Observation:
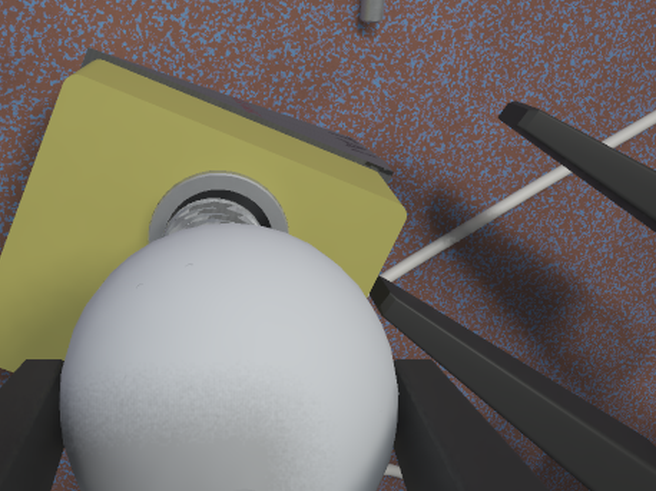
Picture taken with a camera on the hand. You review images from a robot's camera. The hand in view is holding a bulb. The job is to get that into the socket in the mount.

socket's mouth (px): (218, 241)
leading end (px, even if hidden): (213, 245)
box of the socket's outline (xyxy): [164, 189, 273, 292]
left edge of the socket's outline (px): (164, 239)
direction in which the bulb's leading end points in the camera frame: [-0.06, -0.26, 0.96]
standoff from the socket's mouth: 2.2 mm
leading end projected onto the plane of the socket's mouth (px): (213, 242)
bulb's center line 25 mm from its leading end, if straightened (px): (210, 291)

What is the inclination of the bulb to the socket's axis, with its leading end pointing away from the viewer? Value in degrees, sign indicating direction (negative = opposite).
-1.4

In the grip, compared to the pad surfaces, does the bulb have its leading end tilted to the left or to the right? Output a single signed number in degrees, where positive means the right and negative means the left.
-3.7

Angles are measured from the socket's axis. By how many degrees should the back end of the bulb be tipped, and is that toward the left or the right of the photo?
3.8°, toward the left.

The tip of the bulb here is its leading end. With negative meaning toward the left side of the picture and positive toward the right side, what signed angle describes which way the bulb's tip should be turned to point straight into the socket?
+3.8°

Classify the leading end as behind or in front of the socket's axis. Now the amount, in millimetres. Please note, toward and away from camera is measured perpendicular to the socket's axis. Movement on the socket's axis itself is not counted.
behind, 0.2 mm

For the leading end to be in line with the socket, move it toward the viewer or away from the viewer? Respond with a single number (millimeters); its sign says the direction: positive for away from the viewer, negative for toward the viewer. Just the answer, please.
-0.2
